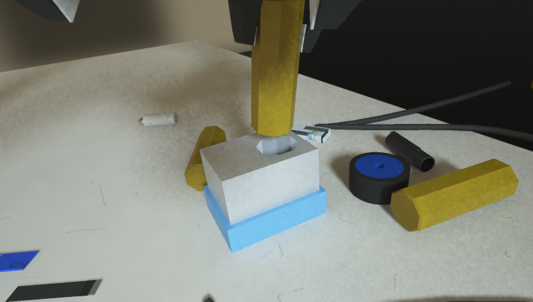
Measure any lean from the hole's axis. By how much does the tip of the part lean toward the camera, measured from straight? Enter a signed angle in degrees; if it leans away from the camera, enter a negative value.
-5°
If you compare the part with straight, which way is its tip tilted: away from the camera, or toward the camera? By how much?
Away from the camera, 5 degrees
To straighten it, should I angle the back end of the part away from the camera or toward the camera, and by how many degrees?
Away from the camera, 5 degrees
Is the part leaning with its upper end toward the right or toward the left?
Its upper end is leaning toward the right.
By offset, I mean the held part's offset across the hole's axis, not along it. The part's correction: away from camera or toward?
Toward the camera.
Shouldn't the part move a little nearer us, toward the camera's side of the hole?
Yes
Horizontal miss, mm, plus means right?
-2.5 mm
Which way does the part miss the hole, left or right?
left
